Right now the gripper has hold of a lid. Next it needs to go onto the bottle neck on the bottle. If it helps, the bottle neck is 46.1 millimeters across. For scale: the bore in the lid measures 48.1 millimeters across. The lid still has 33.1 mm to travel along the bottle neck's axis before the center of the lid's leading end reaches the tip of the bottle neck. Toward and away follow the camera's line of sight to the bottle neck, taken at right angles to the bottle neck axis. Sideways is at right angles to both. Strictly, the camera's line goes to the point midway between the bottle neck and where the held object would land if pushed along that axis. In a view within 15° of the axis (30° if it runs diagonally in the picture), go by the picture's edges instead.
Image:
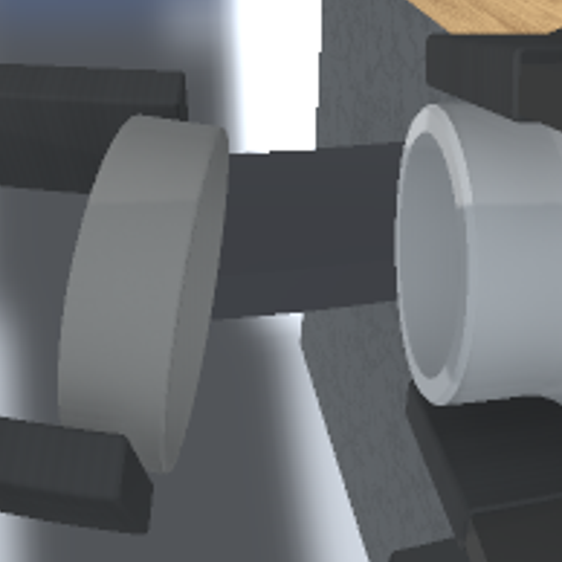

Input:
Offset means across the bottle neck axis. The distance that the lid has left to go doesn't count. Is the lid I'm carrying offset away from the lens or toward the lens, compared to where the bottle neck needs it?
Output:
It's offset toward the lens.
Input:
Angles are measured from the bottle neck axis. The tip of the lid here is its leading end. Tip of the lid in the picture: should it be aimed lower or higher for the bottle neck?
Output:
higher
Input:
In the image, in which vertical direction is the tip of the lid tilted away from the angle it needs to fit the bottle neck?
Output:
Down
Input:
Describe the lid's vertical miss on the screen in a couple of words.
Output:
Too far down
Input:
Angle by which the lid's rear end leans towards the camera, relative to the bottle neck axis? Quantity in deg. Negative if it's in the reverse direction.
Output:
-1
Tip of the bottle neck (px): (424,255)
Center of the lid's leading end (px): (200,301)
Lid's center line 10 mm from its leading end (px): (131,289)
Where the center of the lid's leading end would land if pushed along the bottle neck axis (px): (432,296)
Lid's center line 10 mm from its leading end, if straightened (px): (130,299)
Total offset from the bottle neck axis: 7.4 mm
